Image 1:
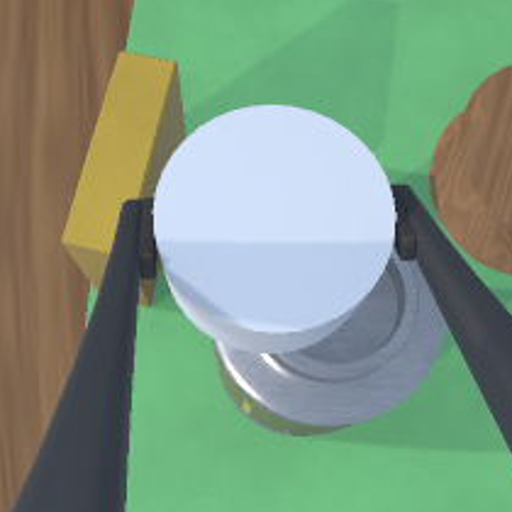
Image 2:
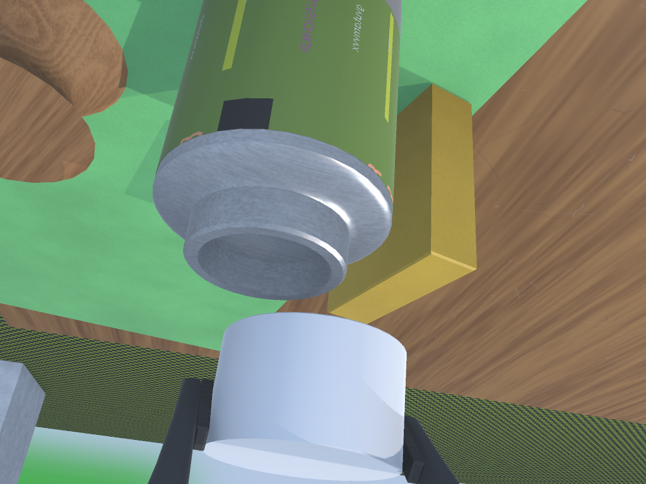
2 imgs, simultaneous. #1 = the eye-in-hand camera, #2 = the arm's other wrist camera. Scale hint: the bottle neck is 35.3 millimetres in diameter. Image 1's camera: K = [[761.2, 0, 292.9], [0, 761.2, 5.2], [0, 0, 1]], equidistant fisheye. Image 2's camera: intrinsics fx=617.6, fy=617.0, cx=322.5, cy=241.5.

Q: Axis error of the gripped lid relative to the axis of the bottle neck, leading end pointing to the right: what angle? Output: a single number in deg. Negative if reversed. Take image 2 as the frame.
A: 1

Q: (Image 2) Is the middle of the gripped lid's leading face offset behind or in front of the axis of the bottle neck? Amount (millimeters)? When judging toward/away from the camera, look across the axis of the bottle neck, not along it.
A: behind, 9 mm
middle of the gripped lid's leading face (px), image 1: (267, 252)
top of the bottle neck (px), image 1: (337, 296)
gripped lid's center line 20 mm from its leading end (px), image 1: (273, 220)
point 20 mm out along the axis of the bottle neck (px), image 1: (351, 272)
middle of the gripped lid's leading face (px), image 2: (314, 348)
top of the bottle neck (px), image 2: (264, 267)
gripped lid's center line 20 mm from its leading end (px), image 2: (304, 441)
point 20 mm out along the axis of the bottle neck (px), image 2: (250, 356)
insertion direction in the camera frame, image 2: [0.09, -0.87, 0.49]
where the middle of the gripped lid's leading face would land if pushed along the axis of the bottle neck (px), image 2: (320, 292)
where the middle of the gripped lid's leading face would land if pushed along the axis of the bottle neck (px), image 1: (264, 269)
